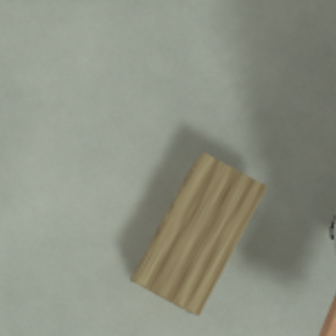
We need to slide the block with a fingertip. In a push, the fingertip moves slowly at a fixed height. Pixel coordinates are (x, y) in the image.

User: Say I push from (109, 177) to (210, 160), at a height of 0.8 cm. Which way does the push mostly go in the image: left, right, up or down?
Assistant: right

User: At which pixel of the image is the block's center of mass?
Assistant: (195, 235)

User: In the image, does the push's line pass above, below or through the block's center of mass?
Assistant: Above it

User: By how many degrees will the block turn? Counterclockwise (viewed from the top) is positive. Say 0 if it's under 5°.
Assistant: -26
